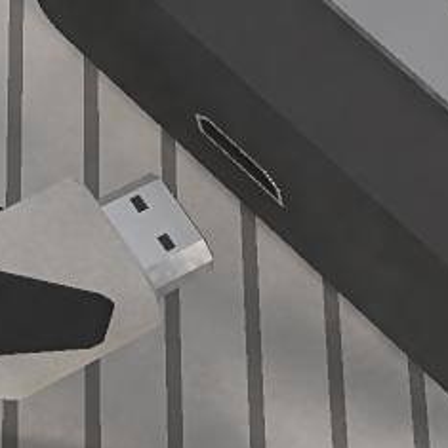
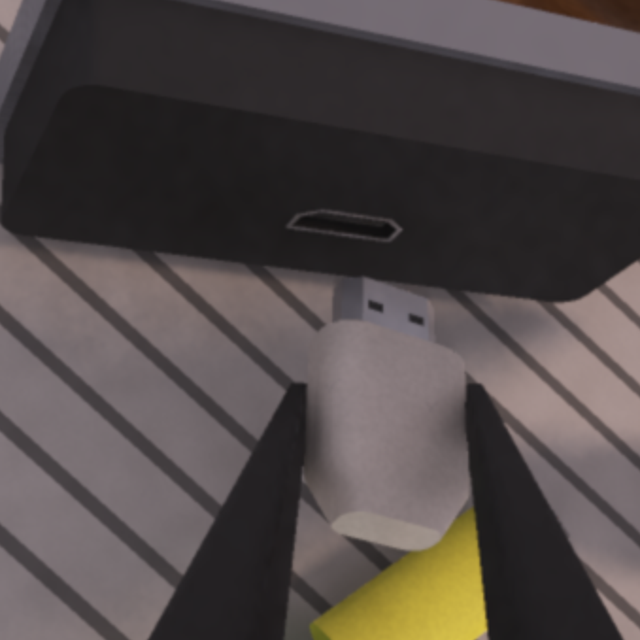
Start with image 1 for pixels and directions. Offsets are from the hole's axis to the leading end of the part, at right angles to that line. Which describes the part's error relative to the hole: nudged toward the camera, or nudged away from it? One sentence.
It's nudged toward the camera.
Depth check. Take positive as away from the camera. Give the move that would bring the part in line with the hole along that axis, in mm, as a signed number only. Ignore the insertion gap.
+4.6
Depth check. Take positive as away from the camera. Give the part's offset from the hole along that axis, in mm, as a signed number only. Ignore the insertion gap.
-4.6
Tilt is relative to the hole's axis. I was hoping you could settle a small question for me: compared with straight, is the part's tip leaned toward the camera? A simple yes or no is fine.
No
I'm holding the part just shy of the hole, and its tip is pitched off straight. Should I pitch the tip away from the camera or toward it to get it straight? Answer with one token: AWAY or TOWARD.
TOWARD
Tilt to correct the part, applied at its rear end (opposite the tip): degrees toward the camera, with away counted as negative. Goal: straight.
-3°
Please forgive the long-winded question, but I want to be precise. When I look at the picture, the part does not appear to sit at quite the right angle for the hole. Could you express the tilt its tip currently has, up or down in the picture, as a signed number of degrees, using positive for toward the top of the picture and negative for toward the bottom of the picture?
-12°
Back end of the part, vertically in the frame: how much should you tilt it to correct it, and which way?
12°, down
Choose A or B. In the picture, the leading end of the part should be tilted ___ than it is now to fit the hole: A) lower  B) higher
B
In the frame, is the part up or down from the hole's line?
It's down from the line in the frame.
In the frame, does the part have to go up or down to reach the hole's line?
It has to go up in the frame.
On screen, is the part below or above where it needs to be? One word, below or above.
below
